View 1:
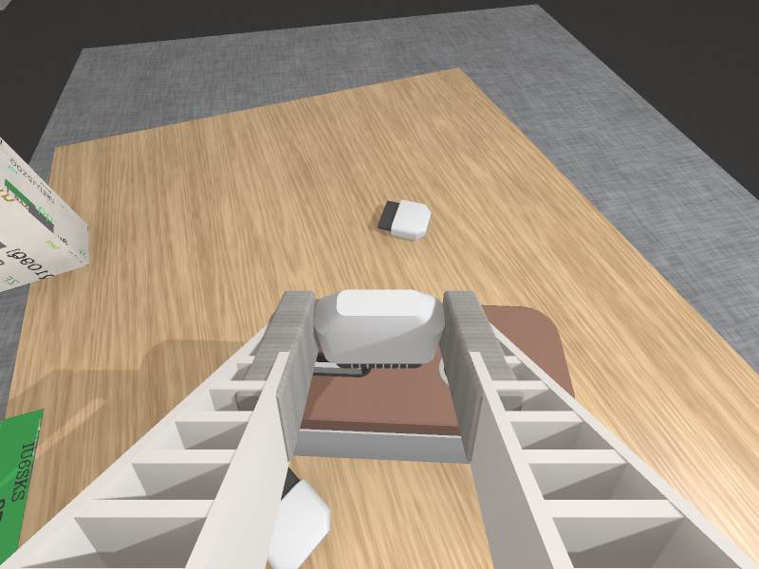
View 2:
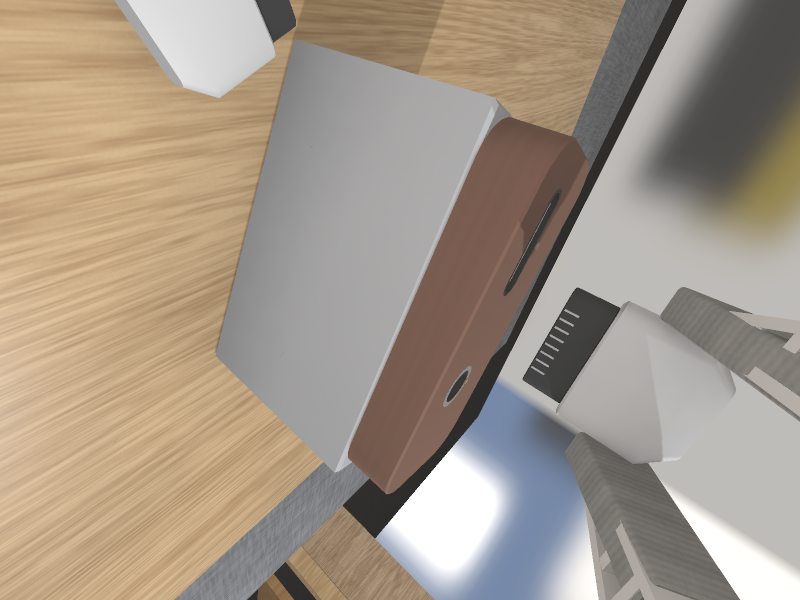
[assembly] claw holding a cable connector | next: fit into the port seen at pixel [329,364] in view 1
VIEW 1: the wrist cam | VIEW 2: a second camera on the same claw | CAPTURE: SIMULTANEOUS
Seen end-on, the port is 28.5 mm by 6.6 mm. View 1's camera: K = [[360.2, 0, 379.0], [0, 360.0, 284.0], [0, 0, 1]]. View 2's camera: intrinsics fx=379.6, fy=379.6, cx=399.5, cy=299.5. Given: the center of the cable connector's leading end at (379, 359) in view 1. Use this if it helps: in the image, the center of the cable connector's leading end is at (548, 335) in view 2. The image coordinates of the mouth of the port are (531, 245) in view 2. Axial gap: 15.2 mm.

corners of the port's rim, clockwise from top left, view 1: (292, 354), (368, 357), (367, 374), (288, 371)
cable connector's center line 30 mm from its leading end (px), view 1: (379, 314)
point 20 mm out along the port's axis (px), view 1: (321, 341)
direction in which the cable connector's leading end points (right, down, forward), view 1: [0.00, 0.55, 0.84]
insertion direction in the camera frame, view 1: [0.00, 0.55, 0.84]
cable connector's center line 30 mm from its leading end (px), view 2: (675, 406)
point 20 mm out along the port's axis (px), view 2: (607, 280)
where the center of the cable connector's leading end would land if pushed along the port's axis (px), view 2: (496, 306)
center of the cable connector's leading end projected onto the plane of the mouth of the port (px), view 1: (379, 375)

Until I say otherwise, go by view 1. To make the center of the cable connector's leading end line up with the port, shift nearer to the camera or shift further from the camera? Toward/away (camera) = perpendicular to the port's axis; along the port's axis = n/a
further

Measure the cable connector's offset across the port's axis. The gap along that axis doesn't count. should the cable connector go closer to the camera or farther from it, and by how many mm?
farther from the camera, 7.5 mm

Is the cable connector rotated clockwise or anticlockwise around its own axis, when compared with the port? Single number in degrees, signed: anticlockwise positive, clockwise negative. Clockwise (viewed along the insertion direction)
2

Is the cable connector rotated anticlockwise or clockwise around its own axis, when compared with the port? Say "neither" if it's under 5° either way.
neither

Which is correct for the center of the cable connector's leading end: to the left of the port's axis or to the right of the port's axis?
right

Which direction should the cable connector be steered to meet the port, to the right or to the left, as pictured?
It should be steered to the left.

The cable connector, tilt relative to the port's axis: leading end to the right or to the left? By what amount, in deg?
0°

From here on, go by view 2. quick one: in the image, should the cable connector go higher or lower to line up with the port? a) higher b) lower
a
